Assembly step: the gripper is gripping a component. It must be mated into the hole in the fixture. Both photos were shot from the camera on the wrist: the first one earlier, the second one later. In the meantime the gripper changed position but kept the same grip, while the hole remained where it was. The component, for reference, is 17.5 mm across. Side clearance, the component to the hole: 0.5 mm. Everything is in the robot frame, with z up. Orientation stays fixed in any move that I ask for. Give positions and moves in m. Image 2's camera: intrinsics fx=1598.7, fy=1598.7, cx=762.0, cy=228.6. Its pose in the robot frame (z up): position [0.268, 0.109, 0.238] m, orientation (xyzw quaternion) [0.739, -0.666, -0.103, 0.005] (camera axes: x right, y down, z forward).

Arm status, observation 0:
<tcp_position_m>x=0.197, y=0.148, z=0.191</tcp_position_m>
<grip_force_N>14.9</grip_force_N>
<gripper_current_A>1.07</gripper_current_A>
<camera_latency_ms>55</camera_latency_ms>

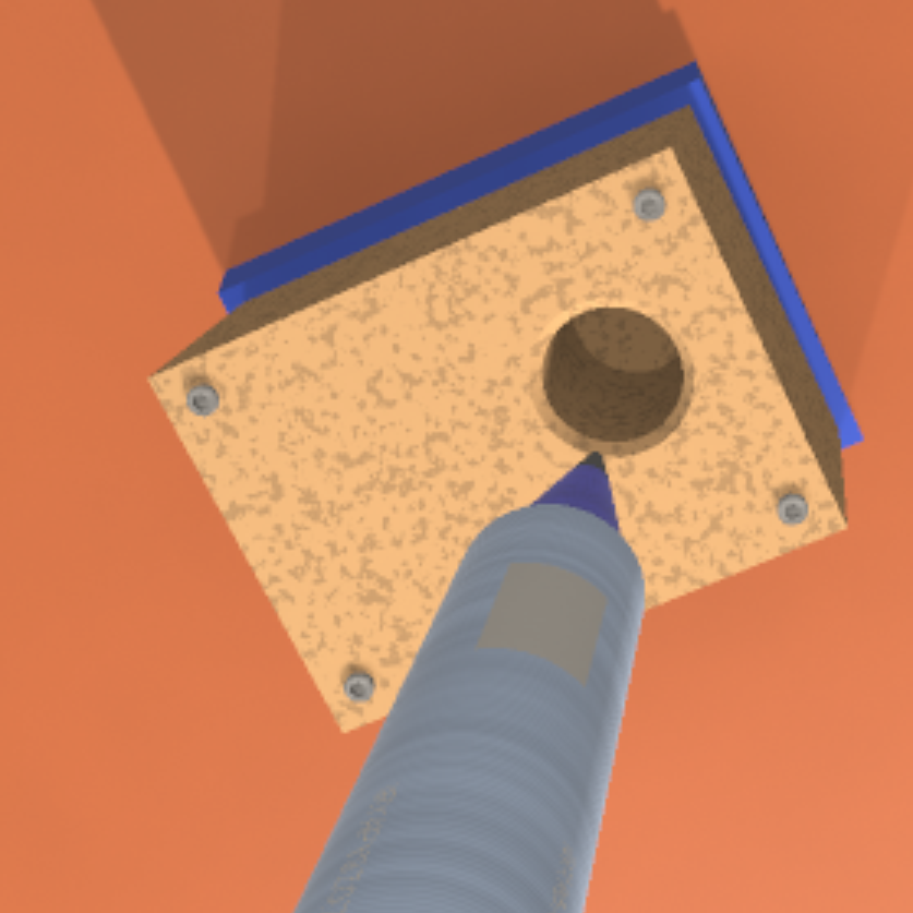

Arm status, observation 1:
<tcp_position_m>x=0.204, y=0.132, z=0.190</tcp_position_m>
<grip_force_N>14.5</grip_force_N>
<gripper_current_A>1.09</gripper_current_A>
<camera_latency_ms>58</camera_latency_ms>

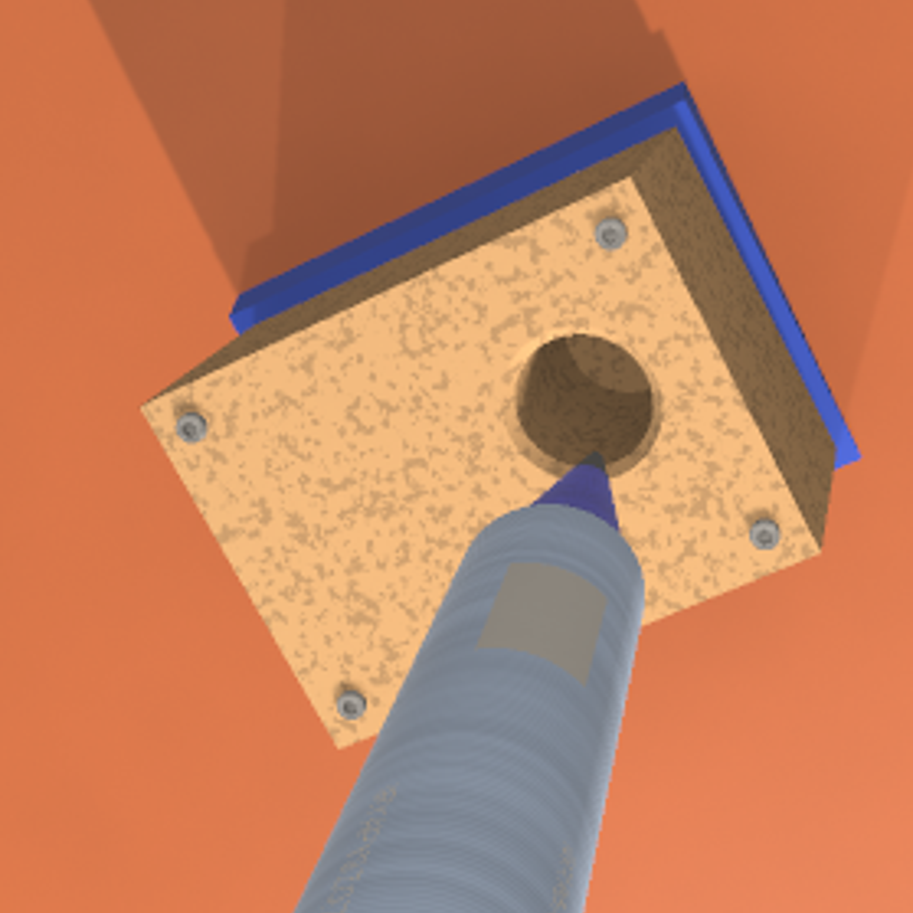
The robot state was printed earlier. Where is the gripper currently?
x=0.204, y=0.132, z=0.190
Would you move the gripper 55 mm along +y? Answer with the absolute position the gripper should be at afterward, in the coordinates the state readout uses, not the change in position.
x=0.204, y=0.187, z=0.190
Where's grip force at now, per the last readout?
14.5 N
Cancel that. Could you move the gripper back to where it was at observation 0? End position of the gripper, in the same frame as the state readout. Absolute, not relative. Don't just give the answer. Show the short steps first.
Now at x=0.204, y=0.132, z=0.190
Move by x=-0.007, y=0.016, z=0.001
x: 0.204 - 0.007 = 0.197
y: 0.132 + 0.016 = 0.148
z: 0.190 + 0.001 = 0.191
=> x=0.197, y=0.148, z=0.191
